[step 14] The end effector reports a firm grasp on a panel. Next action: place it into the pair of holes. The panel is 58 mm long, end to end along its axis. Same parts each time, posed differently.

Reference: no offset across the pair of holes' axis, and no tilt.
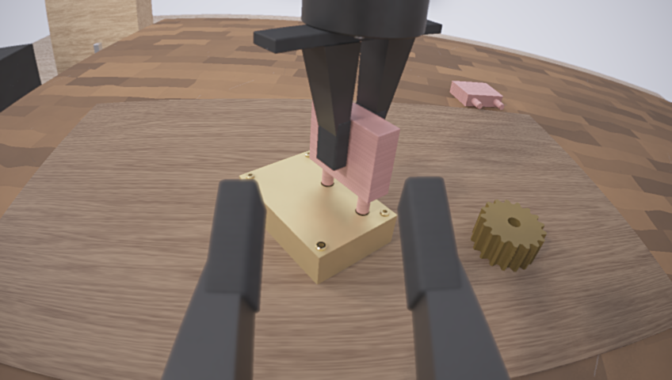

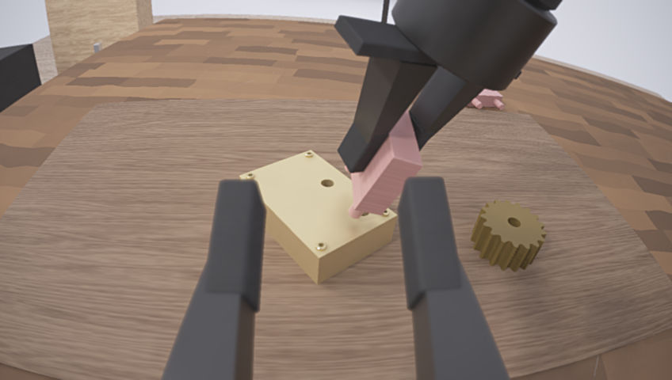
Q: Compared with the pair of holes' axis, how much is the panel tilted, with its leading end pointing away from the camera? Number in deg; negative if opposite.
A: 11
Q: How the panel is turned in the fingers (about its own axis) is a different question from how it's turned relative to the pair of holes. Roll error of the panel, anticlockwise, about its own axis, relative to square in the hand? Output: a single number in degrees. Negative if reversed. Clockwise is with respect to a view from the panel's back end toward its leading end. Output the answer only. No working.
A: -24

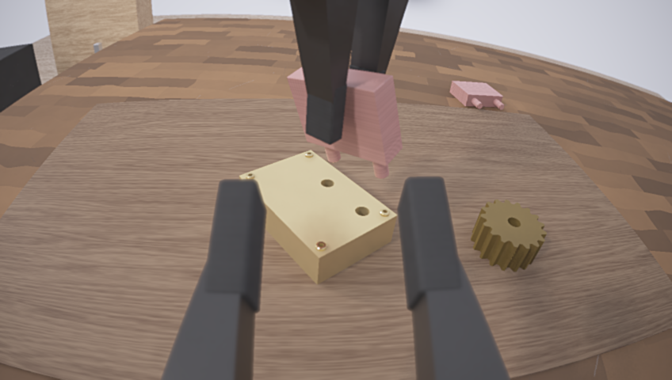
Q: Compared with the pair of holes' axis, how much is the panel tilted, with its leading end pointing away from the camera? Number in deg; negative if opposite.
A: 7
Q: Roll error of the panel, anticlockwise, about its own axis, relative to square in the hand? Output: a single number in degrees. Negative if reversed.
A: -1

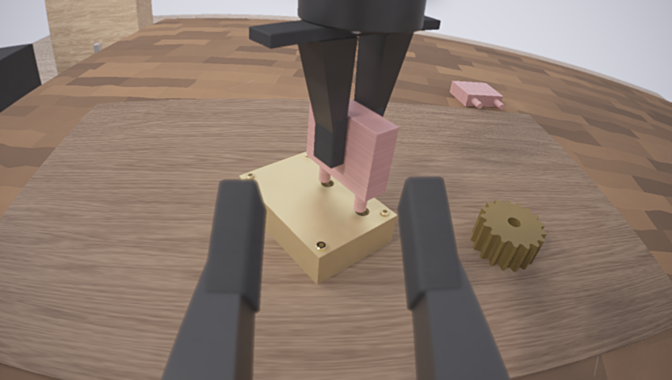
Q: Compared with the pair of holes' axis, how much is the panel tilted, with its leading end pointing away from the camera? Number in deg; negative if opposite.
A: 0
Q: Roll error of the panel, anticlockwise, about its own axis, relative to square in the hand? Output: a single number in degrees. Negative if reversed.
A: 0

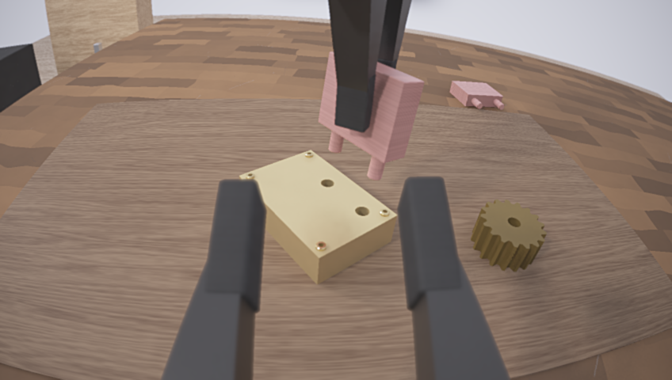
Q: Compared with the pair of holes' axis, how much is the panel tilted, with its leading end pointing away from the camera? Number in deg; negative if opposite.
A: -6
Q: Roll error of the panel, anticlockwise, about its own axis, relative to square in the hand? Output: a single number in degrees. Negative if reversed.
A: -25

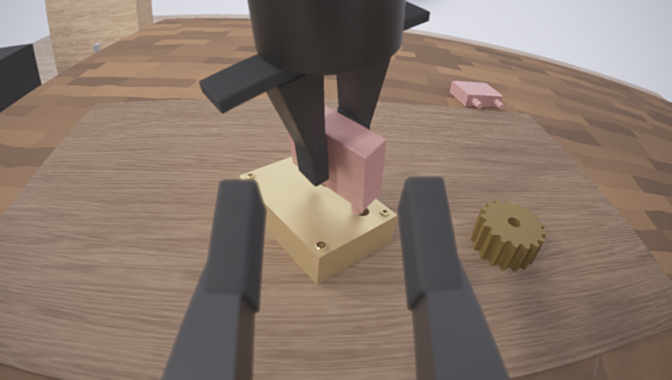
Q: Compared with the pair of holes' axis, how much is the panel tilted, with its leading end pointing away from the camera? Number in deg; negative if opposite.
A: 15
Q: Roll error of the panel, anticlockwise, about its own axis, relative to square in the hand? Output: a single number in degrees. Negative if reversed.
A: 9

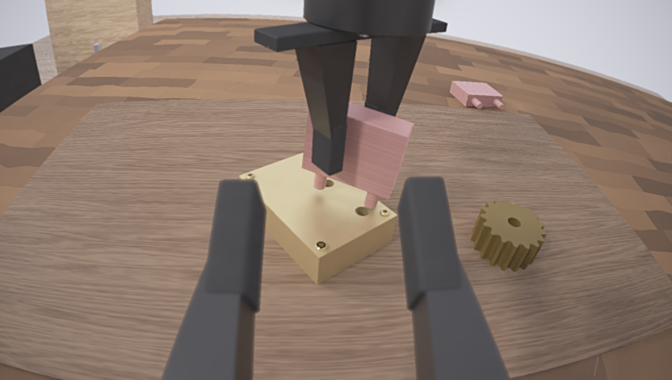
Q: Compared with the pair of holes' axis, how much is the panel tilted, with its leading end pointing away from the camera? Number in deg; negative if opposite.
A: 3
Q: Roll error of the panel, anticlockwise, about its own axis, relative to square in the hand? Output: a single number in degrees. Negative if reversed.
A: 30

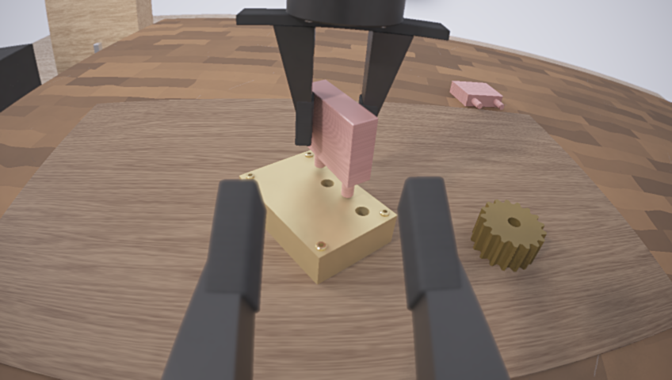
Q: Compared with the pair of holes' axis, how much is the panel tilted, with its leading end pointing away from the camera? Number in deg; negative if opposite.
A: 4
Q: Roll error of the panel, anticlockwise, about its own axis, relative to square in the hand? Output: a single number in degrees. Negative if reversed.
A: 31
